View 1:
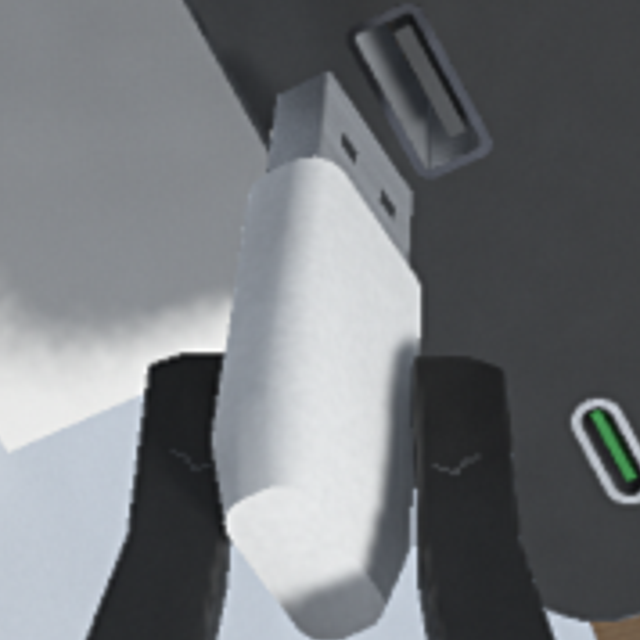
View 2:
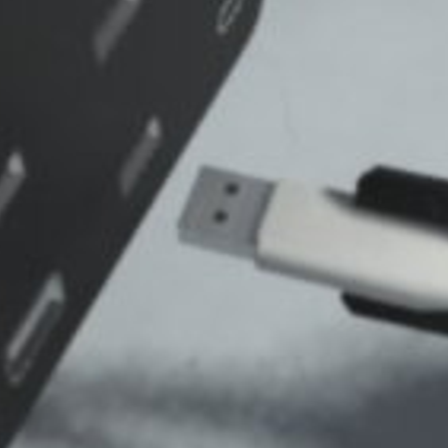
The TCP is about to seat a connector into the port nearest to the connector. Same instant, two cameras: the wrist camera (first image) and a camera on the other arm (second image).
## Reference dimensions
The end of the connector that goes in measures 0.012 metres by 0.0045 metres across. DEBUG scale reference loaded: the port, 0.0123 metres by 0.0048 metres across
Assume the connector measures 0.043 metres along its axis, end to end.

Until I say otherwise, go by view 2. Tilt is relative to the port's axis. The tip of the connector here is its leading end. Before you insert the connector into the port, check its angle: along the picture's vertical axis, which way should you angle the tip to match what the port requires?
Up

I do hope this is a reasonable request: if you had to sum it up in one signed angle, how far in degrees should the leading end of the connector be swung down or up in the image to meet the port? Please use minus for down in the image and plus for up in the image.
+2°

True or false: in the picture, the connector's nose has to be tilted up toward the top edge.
True

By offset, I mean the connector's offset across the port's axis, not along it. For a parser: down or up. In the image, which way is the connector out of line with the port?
down

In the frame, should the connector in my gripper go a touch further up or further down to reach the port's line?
up

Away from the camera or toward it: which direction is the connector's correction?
Toward the camera.

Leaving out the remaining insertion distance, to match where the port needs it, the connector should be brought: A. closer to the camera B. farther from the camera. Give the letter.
A

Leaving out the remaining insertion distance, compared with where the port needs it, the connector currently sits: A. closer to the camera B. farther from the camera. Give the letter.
B

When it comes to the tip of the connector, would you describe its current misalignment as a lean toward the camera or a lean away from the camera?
Toward
